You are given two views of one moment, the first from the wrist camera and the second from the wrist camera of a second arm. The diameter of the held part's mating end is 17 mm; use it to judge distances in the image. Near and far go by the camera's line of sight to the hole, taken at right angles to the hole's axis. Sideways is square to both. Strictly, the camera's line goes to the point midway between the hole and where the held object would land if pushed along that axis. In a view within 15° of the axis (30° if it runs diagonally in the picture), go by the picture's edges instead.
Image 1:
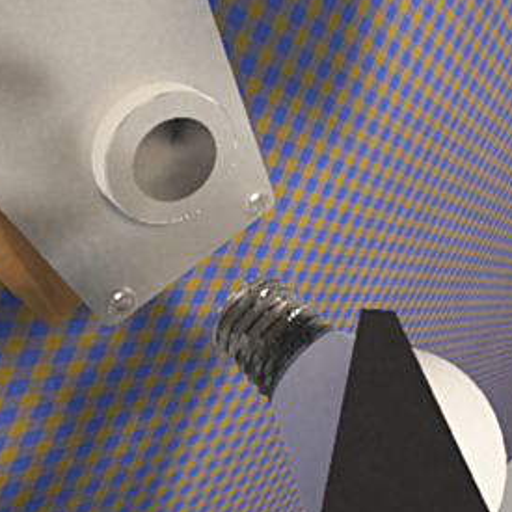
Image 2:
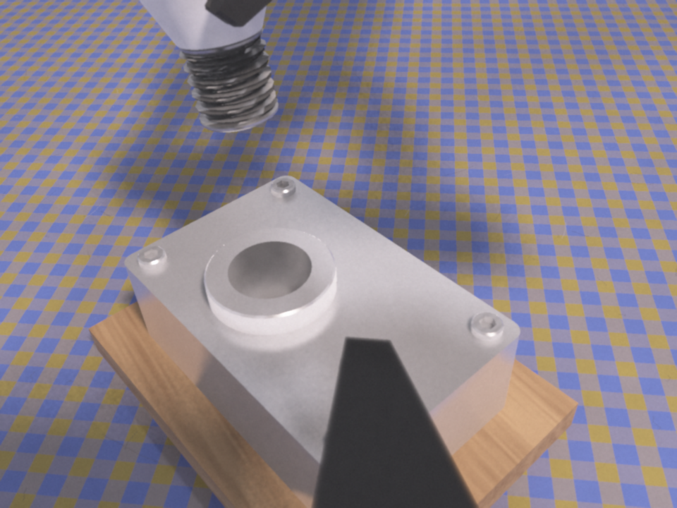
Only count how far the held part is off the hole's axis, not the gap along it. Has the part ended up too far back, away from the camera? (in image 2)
Yes
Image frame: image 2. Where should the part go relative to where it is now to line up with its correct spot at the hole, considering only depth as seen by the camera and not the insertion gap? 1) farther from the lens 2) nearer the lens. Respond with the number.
2
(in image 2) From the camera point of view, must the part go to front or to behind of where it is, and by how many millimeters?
To front, 19.1 mm
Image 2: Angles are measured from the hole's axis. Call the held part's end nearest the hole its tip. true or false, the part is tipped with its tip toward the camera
true
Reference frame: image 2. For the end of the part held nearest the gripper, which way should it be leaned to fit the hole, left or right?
right
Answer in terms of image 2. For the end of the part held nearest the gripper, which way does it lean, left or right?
left
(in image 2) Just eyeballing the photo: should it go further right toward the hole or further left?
It should go further right.
